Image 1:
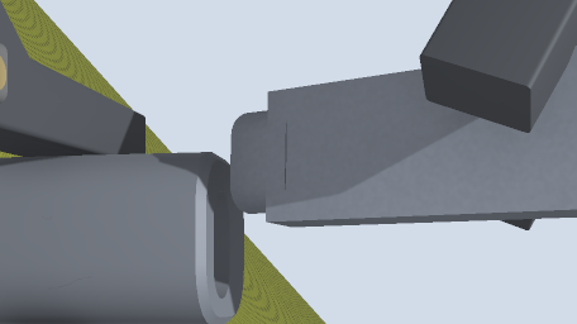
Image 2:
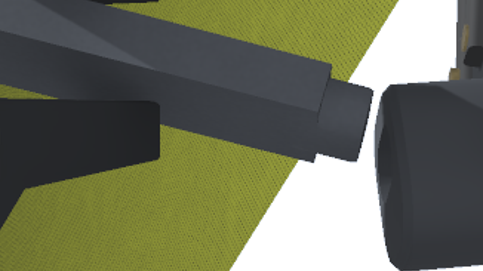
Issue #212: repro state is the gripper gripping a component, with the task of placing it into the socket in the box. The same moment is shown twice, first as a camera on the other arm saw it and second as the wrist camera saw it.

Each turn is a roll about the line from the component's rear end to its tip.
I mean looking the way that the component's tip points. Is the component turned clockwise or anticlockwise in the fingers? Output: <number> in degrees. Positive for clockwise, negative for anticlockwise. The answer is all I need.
-25
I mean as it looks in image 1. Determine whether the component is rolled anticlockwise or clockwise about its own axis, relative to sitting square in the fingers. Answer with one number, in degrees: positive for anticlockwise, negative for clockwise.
25
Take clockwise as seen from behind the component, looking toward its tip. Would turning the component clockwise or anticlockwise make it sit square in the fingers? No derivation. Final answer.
Clockwise
